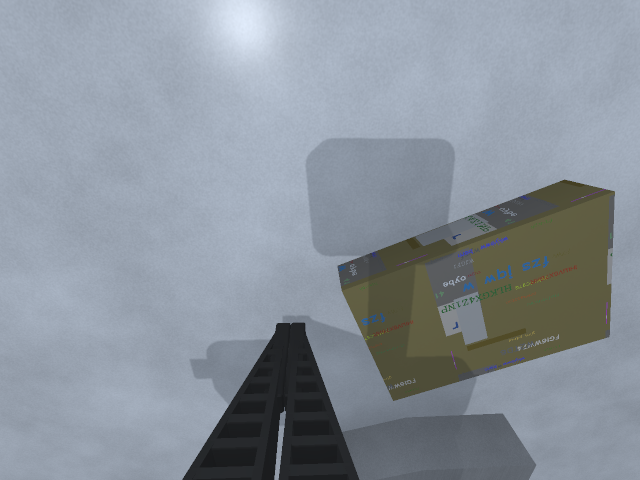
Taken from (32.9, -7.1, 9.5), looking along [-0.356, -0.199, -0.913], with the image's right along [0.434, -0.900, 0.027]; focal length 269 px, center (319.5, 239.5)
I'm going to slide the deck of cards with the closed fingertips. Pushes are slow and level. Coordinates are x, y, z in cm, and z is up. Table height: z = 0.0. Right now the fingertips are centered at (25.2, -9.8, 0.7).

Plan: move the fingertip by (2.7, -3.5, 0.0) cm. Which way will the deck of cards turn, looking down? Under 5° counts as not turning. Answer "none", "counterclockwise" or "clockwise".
none

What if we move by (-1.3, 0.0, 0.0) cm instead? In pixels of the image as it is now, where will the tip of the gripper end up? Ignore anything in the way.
(279, 351)
